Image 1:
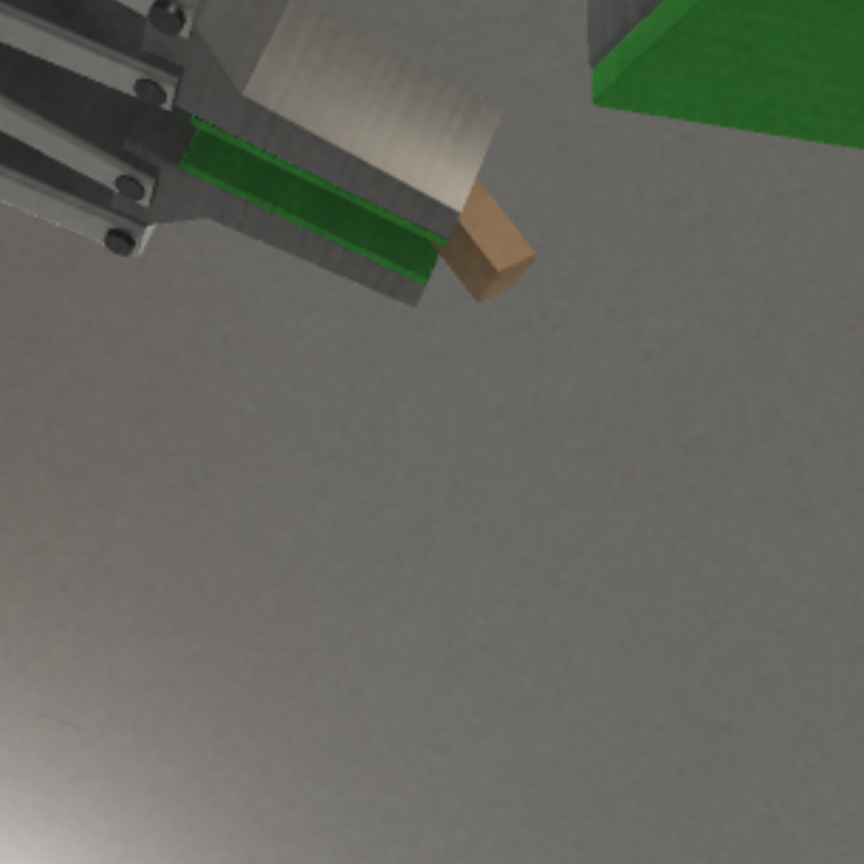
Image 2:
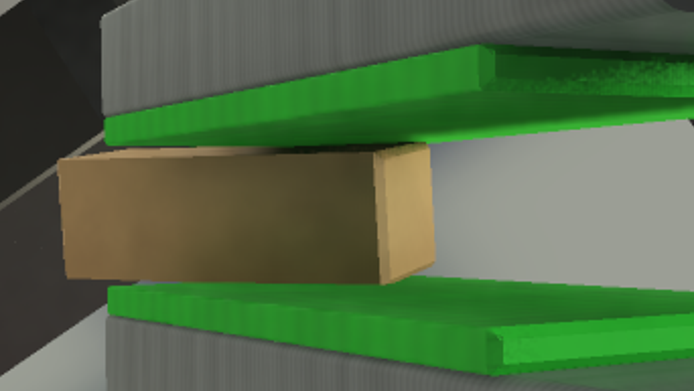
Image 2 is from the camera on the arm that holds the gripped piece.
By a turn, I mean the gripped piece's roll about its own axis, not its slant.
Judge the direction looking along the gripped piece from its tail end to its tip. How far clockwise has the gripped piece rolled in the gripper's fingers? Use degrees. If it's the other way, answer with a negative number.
-7
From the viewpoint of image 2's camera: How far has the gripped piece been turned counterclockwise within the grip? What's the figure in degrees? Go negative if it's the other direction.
+7
